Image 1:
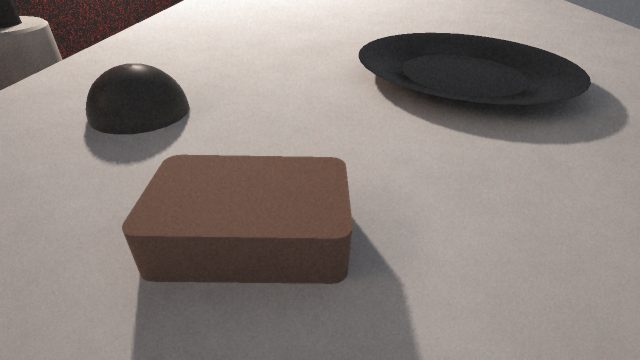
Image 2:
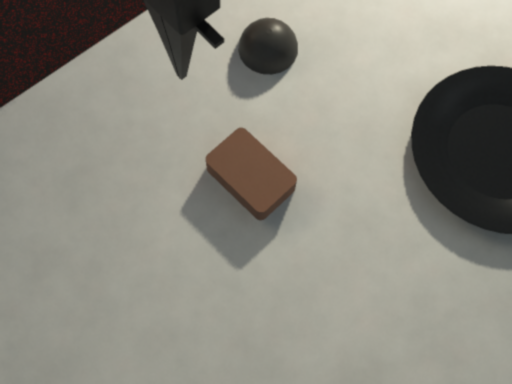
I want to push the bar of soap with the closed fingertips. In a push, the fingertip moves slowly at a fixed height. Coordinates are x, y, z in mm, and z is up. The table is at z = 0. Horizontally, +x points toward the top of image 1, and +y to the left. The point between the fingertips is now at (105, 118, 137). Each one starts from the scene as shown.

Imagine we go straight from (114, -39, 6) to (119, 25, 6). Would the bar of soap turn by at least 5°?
No

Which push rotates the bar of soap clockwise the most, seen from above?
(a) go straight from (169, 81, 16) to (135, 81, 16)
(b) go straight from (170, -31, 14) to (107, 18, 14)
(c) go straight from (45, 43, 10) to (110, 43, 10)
(b)

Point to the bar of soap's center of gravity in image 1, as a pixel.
(250, 213)

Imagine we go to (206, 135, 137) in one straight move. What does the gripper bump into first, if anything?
Nothing

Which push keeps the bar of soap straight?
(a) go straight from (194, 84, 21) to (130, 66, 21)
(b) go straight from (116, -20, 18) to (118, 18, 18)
(b)

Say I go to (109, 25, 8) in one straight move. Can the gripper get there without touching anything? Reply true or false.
false
